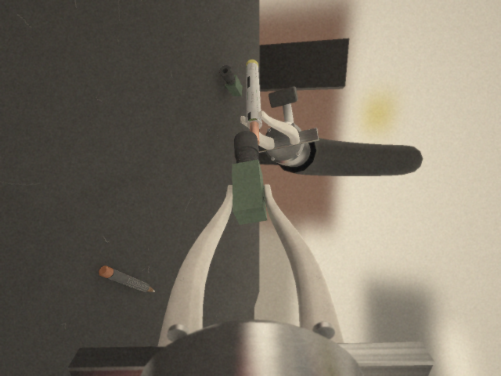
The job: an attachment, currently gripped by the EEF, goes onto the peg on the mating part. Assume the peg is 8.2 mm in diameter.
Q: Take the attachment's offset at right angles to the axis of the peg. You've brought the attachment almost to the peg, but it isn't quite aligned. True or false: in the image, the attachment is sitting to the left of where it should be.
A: True

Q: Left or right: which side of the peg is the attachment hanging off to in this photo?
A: left

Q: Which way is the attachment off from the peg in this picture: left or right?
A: left

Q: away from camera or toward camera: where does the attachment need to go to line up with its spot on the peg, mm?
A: away from camera, 6.7 mm

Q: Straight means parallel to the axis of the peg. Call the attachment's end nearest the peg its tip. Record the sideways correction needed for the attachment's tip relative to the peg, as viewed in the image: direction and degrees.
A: Right, 2.2°

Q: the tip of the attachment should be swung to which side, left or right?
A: right

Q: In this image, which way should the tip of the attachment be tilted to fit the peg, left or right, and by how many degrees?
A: Right, 2.2 degrees
